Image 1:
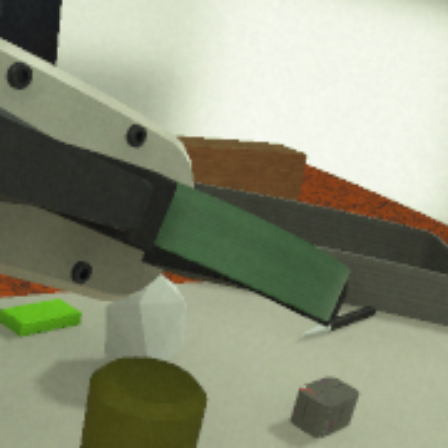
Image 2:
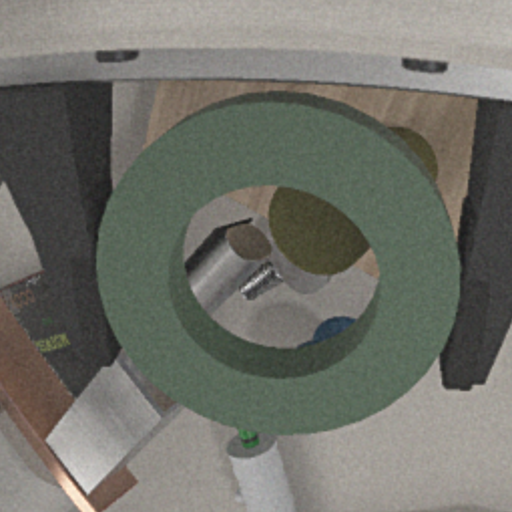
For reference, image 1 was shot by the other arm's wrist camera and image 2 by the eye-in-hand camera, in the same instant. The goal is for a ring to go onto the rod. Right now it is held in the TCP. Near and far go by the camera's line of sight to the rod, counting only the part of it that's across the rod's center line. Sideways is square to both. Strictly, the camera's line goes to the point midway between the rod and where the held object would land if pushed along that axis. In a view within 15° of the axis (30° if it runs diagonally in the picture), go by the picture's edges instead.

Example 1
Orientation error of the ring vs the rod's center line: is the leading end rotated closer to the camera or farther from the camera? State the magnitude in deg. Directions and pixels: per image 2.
farther, 15.4°

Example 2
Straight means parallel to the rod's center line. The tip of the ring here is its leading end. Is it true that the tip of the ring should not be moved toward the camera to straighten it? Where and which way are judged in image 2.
No

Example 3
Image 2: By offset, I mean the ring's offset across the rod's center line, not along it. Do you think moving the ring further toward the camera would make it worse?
Yes

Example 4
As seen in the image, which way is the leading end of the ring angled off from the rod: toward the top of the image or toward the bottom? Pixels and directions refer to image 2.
top

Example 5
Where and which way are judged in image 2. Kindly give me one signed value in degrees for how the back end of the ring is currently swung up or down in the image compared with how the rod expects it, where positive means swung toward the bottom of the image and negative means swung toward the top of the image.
+14.4°
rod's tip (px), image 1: (150, 378)
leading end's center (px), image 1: (179, 253)
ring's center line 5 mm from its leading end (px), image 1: (190, 225)
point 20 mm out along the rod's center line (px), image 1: (170, 267)
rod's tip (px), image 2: (311, 228)
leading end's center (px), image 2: (280, 262)
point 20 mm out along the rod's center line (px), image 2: (256, 269)
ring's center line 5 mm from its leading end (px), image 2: (276, 277)
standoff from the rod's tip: 20.9 mm
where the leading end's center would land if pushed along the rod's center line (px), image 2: (335, 220)
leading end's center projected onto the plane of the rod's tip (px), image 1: (158, 366)

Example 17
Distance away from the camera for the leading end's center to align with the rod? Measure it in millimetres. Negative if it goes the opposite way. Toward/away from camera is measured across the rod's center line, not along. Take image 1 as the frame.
-5.4

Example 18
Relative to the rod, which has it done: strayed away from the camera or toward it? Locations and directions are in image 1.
away
